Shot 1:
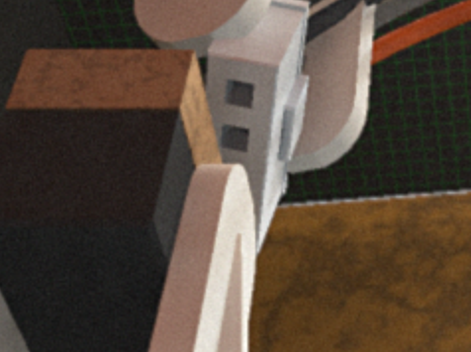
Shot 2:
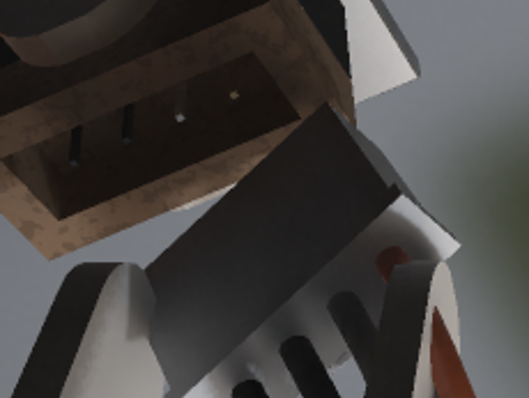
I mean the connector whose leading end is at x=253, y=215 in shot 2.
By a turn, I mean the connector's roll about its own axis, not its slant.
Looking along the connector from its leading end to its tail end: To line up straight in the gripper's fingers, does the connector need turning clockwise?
No
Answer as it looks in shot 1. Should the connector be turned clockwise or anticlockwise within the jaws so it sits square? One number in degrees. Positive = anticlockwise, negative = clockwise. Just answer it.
31
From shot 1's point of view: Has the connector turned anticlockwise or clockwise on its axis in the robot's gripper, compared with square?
Clockwise
